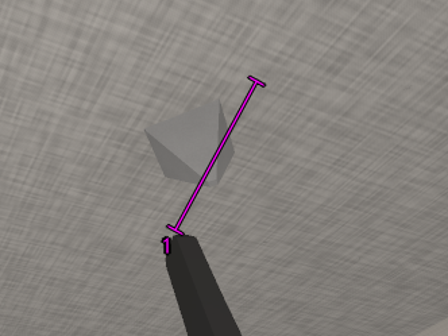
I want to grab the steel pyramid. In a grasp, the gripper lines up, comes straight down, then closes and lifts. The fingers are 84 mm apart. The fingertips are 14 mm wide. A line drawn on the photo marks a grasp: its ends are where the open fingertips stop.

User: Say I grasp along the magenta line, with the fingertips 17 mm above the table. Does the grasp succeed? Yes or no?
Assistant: No
